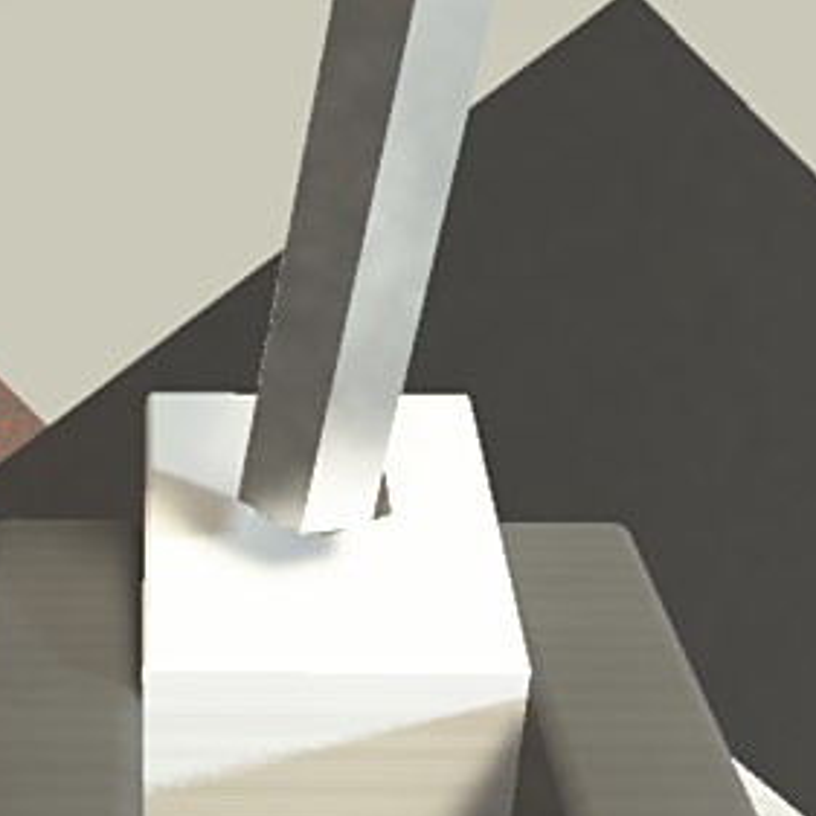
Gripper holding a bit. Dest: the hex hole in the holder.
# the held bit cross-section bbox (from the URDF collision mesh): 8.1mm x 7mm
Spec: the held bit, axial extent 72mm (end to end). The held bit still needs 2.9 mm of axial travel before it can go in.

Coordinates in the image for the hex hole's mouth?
(319, 493)
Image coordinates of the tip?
(304, 500)
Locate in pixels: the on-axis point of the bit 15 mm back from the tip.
(360, 237)
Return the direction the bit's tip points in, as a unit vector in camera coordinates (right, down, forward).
[-0.16, 0.79, 0.59]
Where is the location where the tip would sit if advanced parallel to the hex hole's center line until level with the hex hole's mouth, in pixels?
(301, 547)
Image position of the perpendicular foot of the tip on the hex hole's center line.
(322, 446)
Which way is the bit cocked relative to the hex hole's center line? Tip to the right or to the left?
left
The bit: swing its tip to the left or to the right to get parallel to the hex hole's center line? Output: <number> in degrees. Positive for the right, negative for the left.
8
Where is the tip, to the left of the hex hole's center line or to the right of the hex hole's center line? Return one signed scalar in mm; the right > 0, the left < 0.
-1
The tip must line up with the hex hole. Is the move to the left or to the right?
right
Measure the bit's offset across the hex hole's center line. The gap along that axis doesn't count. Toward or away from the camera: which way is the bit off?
Toward the camera
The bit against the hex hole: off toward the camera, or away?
toward the camera
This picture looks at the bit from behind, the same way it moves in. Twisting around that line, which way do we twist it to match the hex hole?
Counterclockwise.
